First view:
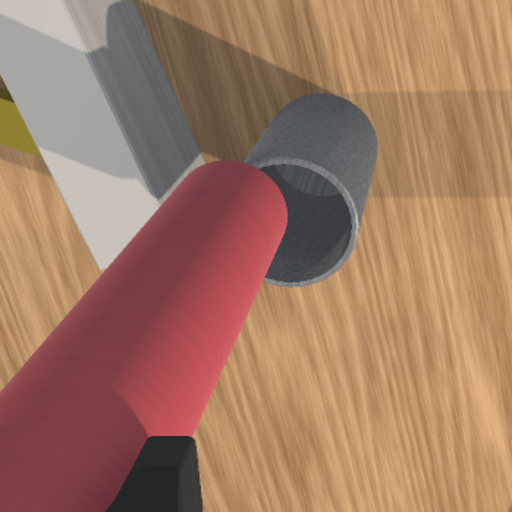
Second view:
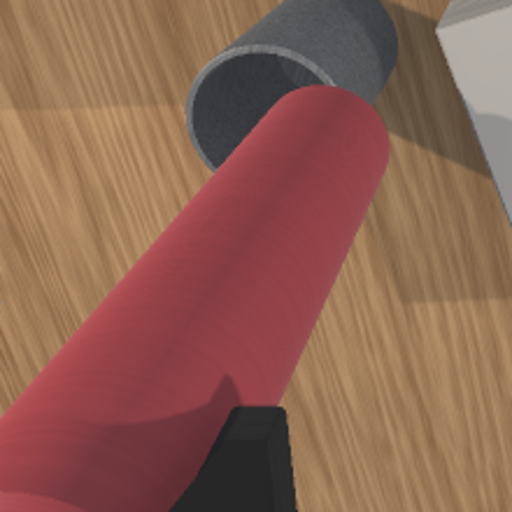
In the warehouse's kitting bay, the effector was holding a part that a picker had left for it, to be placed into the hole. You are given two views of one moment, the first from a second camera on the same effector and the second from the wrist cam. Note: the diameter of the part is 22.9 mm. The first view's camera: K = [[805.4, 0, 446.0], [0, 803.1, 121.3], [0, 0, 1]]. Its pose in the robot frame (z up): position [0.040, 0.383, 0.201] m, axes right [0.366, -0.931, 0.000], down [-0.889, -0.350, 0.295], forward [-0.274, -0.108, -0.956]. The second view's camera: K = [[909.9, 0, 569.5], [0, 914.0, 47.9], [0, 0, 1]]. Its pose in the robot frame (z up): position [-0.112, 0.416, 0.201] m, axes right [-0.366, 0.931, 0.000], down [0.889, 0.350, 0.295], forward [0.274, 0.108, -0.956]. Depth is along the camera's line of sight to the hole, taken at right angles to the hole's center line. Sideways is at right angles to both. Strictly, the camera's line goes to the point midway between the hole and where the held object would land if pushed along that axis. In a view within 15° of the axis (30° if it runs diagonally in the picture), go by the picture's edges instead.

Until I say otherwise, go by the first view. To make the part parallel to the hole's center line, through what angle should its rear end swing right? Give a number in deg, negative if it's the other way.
0
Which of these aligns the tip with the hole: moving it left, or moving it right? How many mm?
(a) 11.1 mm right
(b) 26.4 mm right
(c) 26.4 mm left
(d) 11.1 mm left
a
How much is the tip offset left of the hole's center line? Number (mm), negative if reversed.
11.1
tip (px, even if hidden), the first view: (233, 209)
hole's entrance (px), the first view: (287, 224)
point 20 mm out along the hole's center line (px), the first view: (266, 270)
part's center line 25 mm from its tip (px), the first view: (196, 266)
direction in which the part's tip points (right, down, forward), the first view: [0.00, -0.29, 0.96]
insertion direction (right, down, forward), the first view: [0.00, -0.29, 0.96]
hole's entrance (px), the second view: (266, 123)
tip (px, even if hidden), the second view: (328, 141)
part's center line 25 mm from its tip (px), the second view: (286, 205)
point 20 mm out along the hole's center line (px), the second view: (226, 170)
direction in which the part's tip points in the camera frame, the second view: [0.00, -0.29, 0.96]
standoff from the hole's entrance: 0.2 mm
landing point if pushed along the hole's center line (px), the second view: (328, 141)
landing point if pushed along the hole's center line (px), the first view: (233, 209)
